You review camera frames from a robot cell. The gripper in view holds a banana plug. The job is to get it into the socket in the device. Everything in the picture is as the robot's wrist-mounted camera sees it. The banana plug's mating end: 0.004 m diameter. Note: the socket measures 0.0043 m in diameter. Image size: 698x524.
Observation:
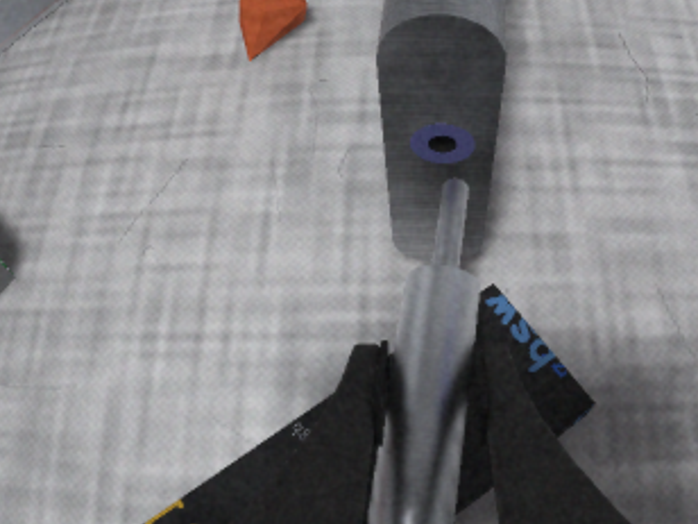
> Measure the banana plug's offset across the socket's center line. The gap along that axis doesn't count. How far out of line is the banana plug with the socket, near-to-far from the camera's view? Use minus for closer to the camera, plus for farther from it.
+7.3 mm
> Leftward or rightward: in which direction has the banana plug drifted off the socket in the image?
Rightward
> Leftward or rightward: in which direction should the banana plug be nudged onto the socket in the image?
Leftward
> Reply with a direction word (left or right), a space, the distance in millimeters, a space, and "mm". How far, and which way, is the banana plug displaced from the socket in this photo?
right 2.3 mm
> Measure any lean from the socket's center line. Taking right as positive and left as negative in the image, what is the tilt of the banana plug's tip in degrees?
4°
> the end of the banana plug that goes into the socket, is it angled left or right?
right
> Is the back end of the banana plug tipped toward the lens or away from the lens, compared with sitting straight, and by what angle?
Toward the lens, 3°
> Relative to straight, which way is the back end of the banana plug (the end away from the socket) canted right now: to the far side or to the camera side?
Camera side
